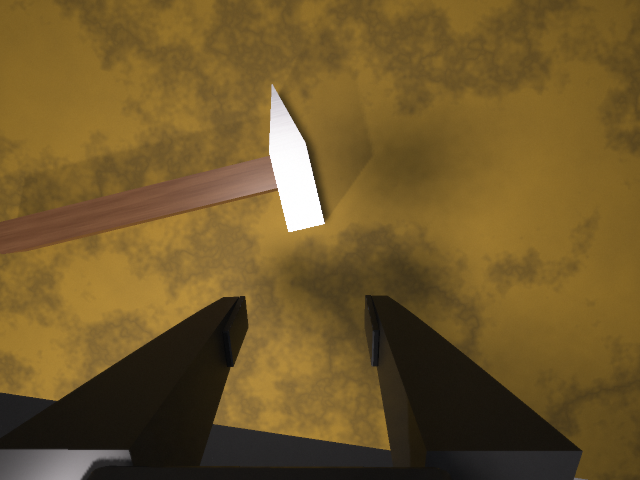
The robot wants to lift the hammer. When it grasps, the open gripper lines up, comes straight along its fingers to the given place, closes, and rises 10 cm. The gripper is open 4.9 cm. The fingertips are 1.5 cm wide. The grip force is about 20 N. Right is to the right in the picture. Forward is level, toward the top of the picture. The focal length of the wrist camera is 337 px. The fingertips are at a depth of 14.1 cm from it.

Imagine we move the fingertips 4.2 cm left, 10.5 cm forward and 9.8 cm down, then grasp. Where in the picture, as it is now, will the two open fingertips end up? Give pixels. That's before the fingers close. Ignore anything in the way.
(217, 119) and (288, 118)

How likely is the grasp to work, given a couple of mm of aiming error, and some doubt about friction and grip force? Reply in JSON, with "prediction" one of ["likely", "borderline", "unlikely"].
{"prediction": "unlikely"}

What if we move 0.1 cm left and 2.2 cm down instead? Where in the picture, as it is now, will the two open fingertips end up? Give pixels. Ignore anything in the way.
(255, 298) and (356, 297)

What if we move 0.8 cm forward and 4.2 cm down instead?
(265, 275) and (356, 274)

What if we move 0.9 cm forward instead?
(246, 289) and (364, 288)

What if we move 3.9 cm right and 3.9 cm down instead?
(337, 291) and (430, 290)
